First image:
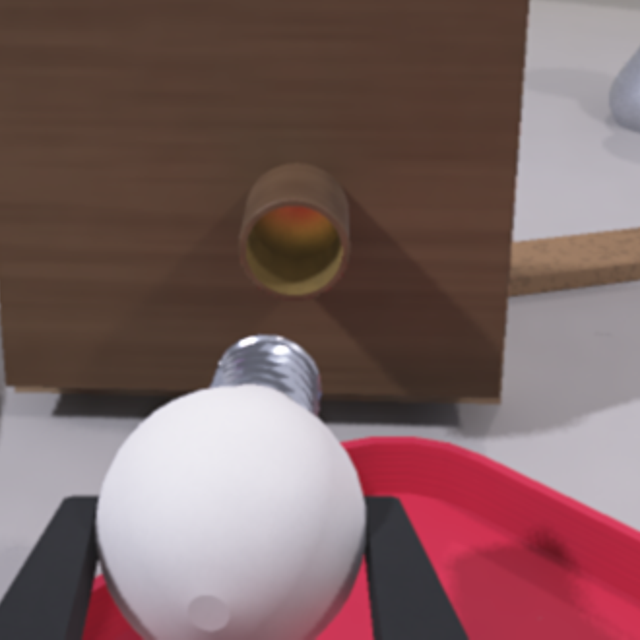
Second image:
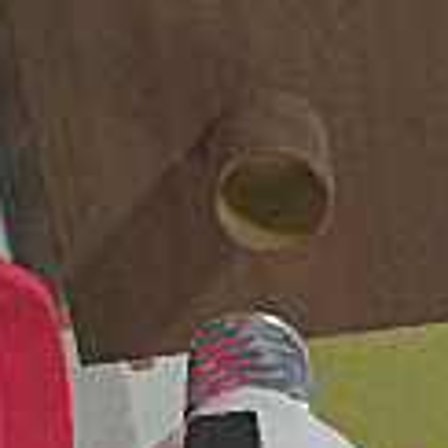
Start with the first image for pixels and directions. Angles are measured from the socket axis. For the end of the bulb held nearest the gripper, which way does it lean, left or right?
left

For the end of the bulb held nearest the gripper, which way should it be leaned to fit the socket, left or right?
right

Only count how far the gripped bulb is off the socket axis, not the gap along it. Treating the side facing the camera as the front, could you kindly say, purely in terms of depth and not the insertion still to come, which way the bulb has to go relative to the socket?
Toward the front

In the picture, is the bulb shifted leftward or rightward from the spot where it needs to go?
It's shifted leftward.

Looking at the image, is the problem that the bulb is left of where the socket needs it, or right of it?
It's left of it.

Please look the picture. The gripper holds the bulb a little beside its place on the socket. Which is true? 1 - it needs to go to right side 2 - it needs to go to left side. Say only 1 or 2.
1
